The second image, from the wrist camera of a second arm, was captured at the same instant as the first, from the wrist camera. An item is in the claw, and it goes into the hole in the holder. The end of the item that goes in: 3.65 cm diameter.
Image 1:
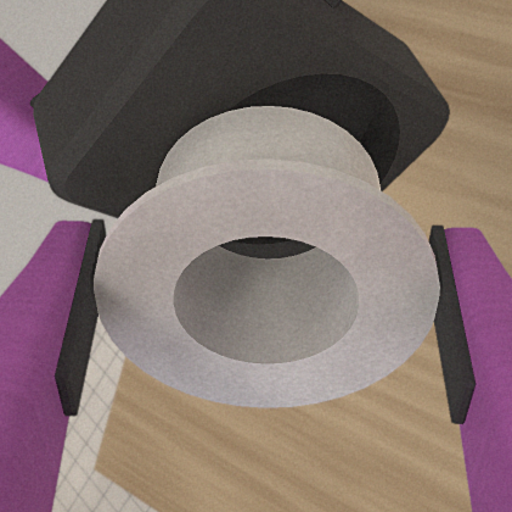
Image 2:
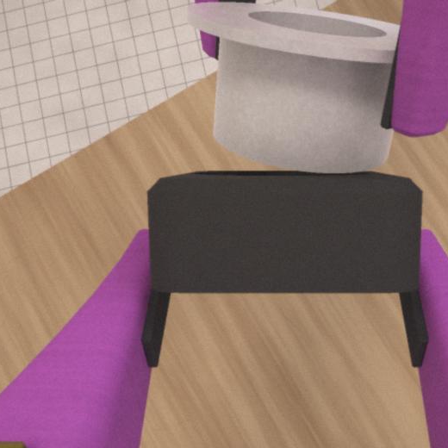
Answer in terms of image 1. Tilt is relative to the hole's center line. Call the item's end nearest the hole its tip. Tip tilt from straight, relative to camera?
12.5° away from the camera.

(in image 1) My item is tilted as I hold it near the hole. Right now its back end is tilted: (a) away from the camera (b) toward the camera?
b

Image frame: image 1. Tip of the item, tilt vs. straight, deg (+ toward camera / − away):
-12.5°

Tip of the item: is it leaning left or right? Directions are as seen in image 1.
Right.

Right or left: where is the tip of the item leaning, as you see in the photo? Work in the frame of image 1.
right

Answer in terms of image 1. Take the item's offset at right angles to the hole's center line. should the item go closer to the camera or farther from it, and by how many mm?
farther from the camera, 3.0 mm

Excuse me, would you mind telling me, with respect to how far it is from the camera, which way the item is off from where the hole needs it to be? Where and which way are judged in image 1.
Too near the camera

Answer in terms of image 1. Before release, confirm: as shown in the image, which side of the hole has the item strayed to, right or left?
Left

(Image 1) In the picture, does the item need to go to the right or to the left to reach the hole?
It needs to go to the right.
